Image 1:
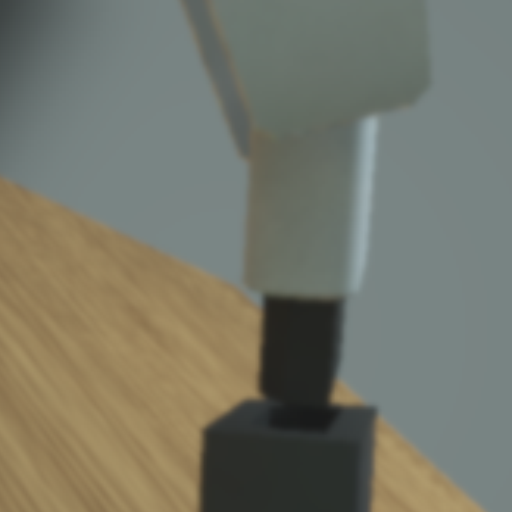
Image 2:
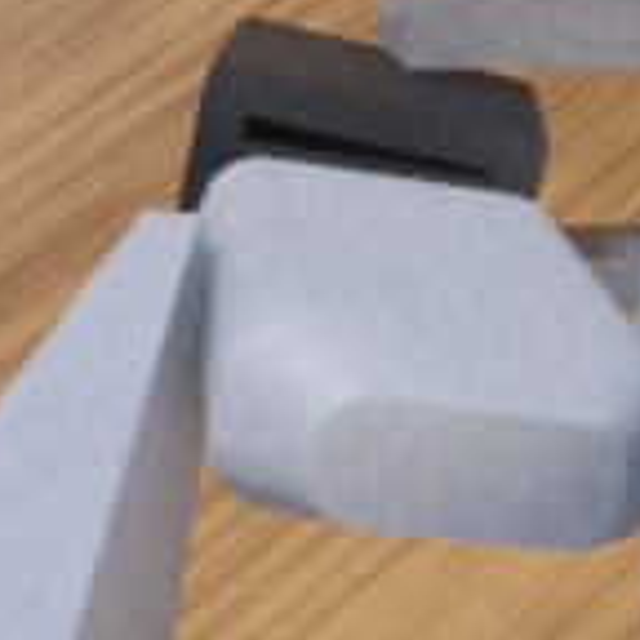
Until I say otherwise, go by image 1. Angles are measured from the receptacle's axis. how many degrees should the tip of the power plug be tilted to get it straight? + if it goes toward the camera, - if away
+9°
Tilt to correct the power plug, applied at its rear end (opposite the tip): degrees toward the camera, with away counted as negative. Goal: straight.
-9°
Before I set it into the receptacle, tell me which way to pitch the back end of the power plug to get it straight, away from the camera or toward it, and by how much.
Away from the camera by 9°
